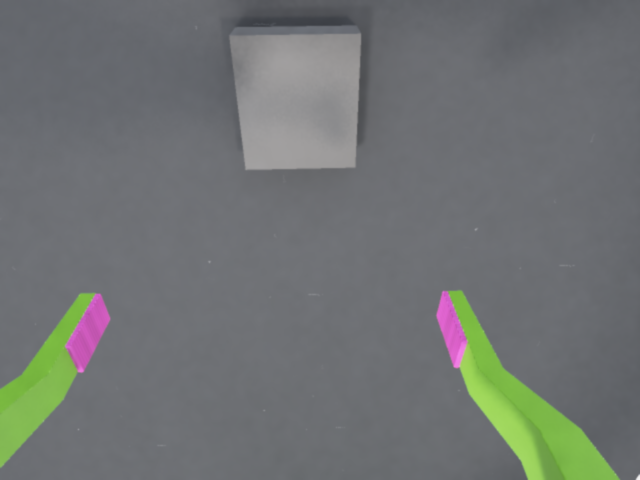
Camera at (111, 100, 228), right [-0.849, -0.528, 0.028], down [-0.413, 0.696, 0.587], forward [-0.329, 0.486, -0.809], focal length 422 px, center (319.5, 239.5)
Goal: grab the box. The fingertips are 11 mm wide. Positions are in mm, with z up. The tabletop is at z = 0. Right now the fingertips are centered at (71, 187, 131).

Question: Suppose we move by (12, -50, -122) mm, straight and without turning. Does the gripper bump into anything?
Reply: No
